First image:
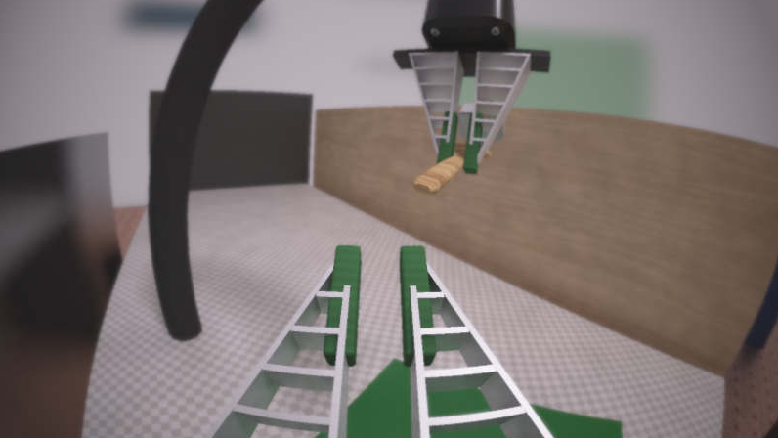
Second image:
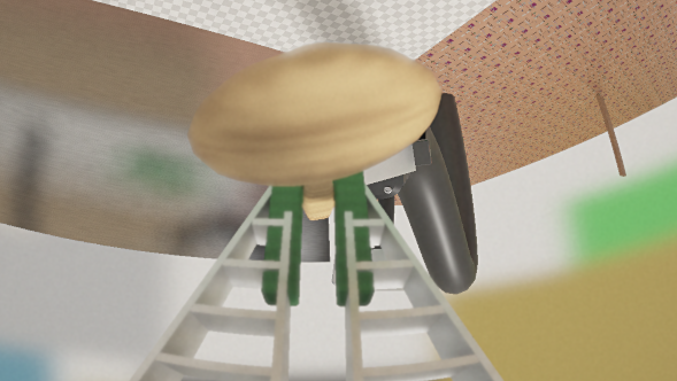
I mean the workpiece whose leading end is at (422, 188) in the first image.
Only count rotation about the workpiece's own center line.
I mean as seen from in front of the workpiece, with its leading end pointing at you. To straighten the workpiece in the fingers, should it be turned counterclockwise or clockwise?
counterclockwise

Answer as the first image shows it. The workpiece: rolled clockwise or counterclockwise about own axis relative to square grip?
clockwise

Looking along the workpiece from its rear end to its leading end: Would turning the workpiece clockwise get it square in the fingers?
yes
